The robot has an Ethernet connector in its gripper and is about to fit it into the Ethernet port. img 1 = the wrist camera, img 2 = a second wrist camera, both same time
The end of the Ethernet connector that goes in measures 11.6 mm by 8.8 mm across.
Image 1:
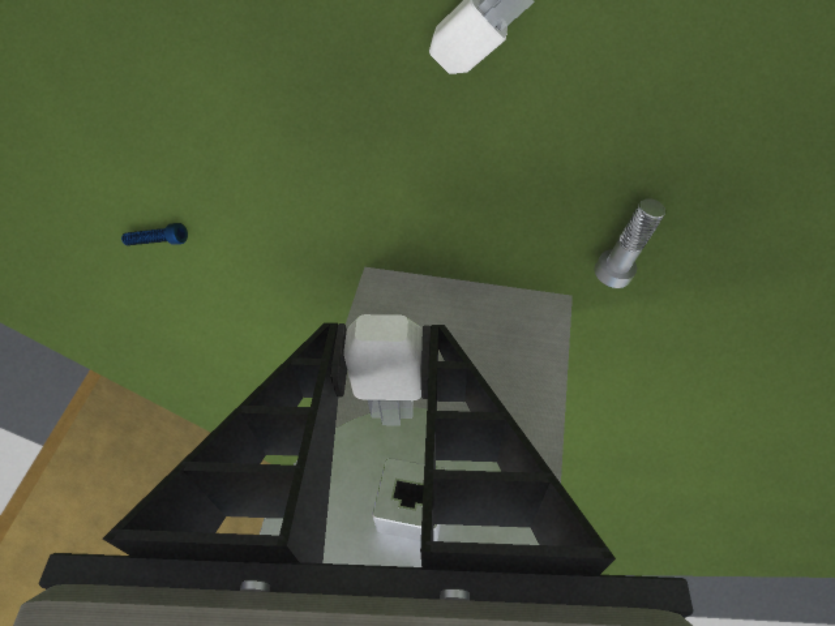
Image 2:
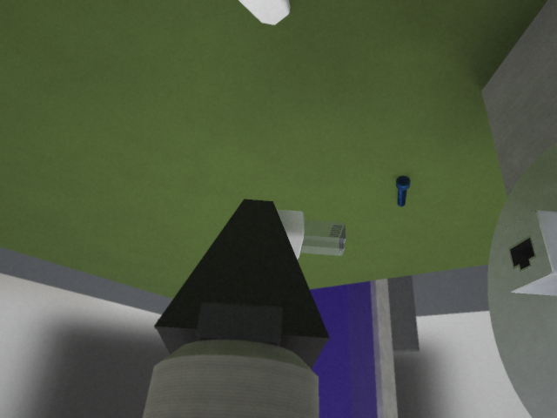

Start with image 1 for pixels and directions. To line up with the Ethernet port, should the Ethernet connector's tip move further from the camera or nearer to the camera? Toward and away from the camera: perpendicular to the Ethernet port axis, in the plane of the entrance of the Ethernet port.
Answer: nearer
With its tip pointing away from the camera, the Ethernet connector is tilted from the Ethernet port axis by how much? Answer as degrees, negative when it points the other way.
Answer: 0
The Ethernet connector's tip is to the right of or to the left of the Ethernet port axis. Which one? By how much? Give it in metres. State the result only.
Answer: left, 0.002 m
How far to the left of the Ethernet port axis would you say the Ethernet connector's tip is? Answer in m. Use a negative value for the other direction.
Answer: 0.002
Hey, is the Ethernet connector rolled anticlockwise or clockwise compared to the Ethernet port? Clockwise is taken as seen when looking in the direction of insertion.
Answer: anticlockwise
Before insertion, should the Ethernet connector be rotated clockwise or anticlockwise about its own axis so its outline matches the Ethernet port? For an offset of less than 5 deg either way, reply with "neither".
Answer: clockwise
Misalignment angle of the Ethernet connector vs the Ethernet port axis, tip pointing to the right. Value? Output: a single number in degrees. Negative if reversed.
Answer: 0
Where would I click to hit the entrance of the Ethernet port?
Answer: [410, 492]
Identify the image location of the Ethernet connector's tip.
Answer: [392, 408]
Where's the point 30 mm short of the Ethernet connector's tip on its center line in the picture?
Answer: [384, 351]
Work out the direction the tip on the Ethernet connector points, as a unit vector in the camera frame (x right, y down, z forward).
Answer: [0.03, 0.59, 0.81]
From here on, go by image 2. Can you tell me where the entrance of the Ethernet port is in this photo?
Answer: [521, 252]
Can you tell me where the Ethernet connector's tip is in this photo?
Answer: [342, 239]
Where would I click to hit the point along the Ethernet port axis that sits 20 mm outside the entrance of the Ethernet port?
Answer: [467, 248]
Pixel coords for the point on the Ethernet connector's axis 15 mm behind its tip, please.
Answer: [301, 236]
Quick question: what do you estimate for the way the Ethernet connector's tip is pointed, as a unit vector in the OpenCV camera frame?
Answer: [1.00, 0.08, 0.03]
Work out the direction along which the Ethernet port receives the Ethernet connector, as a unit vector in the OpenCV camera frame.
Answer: [1.00, 0.08, 0.03]
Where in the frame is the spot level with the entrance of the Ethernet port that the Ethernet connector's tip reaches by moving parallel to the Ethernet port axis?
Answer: [516, 252]
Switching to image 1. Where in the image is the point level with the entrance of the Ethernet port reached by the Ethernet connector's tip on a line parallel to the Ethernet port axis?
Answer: [403, 488]
